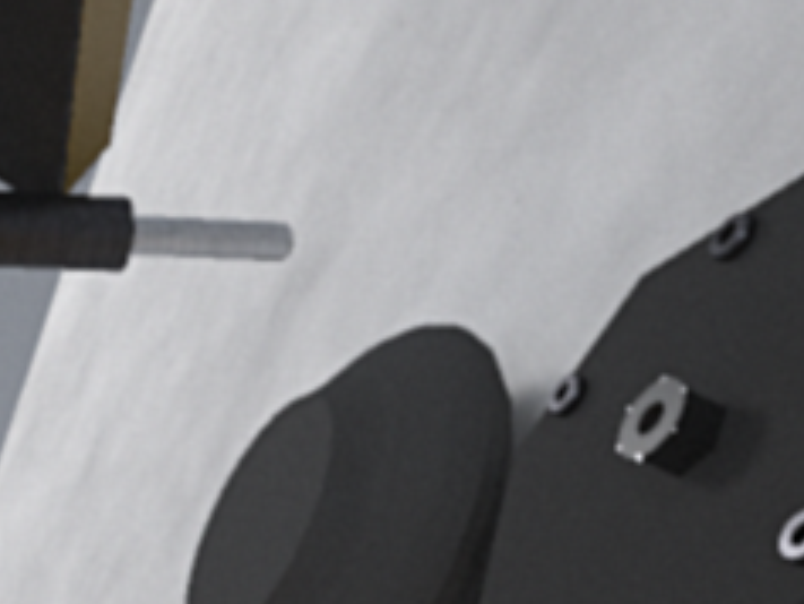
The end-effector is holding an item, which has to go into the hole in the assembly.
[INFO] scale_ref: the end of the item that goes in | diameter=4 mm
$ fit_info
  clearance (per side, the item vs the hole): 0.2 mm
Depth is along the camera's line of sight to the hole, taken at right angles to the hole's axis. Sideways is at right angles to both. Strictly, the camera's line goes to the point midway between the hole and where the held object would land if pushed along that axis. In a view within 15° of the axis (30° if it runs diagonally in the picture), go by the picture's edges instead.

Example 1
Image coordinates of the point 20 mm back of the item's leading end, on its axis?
(105, 233)
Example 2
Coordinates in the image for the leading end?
(288, 241)
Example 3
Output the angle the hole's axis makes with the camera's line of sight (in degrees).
59
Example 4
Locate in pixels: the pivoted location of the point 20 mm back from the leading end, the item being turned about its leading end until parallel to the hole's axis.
(121, 161)
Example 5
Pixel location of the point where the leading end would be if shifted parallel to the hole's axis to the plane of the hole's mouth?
(685, 431)
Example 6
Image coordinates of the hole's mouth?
(651, 418)
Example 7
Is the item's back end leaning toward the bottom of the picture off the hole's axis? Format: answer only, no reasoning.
yes
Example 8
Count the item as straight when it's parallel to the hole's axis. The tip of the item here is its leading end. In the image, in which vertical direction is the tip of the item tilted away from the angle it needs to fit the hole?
Up
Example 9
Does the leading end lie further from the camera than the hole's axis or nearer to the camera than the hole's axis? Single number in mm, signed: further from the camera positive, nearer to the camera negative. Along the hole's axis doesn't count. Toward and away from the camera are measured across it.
-7.6
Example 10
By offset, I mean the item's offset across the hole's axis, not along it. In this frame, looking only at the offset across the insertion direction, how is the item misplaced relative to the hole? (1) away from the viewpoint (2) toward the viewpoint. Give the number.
2
